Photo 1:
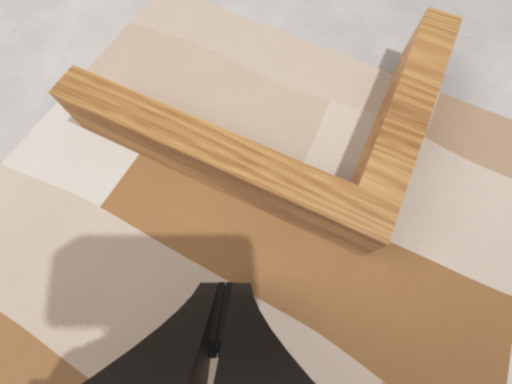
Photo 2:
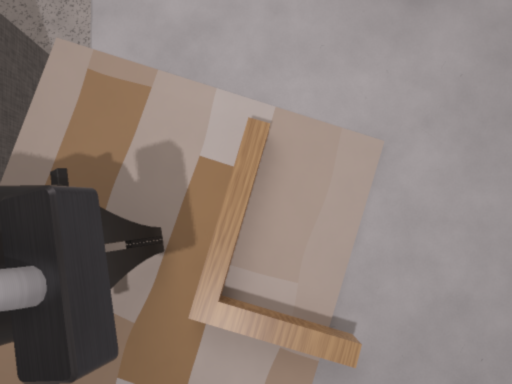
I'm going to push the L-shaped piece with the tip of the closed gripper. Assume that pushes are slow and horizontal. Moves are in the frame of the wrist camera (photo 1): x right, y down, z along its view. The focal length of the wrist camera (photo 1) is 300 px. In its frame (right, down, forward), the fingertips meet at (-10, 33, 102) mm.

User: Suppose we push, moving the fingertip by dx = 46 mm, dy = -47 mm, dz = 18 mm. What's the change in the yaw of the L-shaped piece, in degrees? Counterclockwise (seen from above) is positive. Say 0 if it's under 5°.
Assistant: 20

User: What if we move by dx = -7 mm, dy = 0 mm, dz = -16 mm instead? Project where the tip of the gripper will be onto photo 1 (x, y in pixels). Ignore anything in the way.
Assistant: (194, 307)
